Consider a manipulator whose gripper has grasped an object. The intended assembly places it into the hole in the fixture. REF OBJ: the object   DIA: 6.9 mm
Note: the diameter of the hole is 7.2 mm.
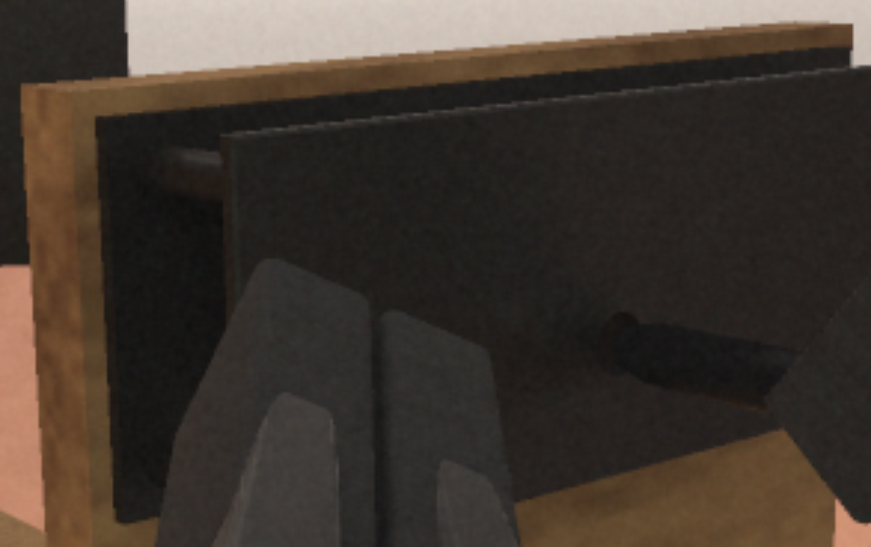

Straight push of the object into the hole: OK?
Yes. It's lined up and straight, so push it straight in.
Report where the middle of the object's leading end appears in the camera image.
(627, 347)
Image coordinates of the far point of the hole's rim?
(641, 349)
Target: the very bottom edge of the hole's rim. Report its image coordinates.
(612, 376)
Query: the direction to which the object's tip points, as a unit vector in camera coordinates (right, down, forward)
[-0.62, -0.16, 0.77]
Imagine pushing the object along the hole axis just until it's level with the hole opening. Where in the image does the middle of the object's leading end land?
(619, 345)
